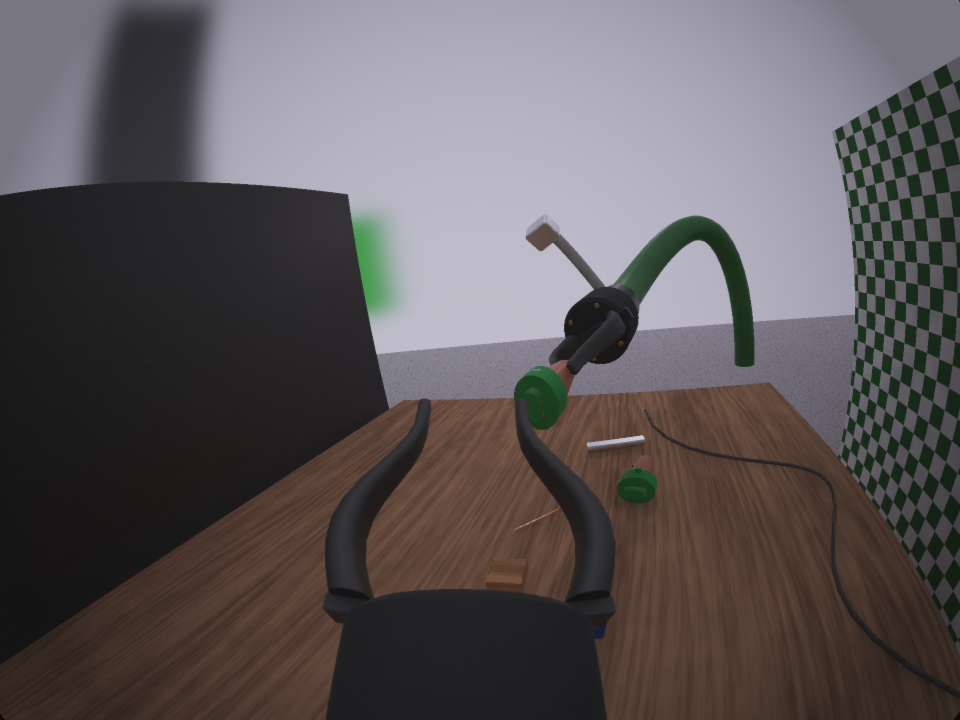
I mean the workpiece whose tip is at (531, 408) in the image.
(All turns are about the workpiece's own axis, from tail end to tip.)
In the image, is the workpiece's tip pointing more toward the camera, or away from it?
toward
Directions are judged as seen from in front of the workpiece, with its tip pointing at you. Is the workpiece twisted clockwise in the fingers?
yes
